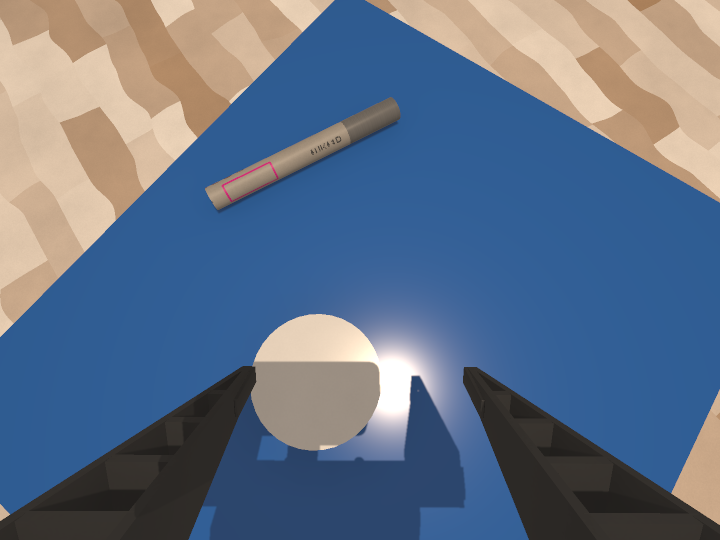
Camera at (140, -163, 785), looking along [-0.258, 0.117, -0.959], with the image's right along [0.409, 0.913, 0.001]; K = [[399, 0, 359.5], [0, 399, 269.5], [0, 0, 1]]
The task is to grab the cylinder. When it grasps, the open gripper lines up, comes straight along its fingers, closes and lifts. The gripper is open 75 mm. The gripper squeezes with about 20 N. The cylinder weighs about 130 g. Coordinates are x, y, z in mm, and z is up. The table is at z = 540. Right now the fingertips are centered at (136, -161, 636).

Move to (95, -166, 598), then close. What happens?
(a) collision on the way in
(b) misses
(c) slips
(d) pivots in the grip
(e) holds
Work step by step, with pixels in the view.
Open fingertips: (236, 301) and (392, 302)
Their height above the table: 58 mm
Way in: clear.
Between the pads: nothing. They close 16 mm to the side of it.
Answer: b

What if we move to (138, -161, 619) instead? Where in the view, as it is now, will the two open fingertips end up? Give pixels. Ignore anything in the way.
(268, 381) and (455, 381)

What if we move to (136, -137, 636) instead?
(317, 346) and (520, 347)
